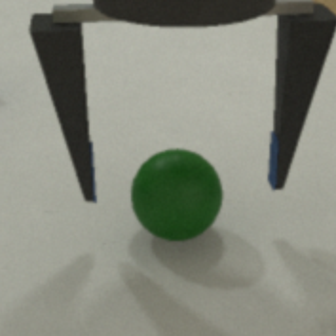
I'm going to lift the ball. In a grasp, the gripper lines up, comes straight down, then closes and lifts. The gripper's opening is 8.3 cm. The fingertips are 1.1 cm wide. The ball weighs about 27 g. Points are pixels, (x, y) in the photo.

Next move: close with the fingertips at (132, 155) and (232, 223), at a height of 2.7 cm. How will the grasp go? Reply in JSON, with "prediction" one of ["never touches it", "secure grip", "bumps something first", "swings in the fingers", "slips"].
{"prediction": "secure grip"}
